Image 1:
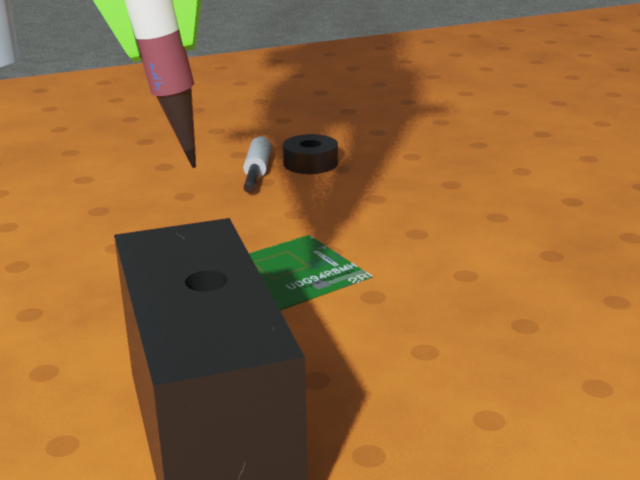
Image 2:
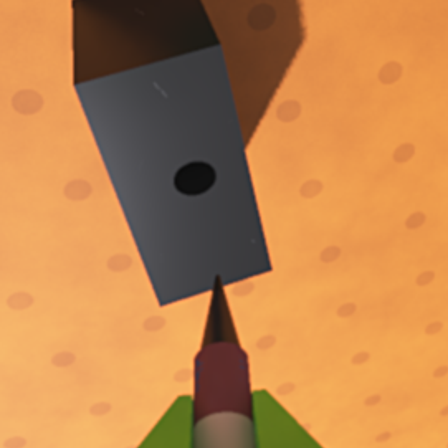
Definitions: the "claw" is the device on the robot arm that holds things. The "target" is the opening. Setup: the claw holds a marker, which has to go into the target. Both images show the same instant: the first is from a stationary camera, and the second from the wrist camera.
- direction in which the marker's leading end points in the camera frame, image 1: [0.18, 0.87, 0.45]

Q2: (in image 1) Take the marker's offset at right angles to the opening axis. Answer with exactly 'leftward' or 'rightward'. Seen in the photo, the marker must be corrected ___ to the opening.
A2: rightward

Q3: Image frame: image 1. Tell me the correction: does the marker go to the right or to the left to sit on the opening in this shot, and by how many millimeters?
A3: To the right, 0.8 millimeters
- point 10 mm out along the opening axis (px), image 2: (200, 199)
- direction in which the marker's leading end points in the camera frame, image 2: [-0.08, -0.50, 0.86]
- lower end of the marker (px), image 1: (194, 167)
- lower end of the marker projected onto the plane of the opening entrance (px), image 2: (192, 181)
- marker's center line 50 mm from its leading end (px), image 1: (150, 5)
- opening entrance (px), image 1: (206, 280)
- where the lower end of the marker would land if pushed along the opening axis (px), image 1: (203, 282)
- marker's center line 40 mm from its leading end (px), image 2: (223, 419)
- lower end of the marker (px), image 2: (217, 276)
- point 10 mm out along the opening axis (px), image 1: (204, 253)
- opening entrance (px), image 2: (195, 178)

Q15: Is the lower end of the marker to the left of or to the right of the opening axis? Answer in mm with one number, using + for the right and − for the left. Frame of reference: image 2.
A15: -1.0

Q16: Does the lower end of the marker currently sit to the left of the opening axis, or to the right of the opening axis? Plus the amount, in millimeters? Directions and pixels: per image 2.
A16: left, 1.0 mm
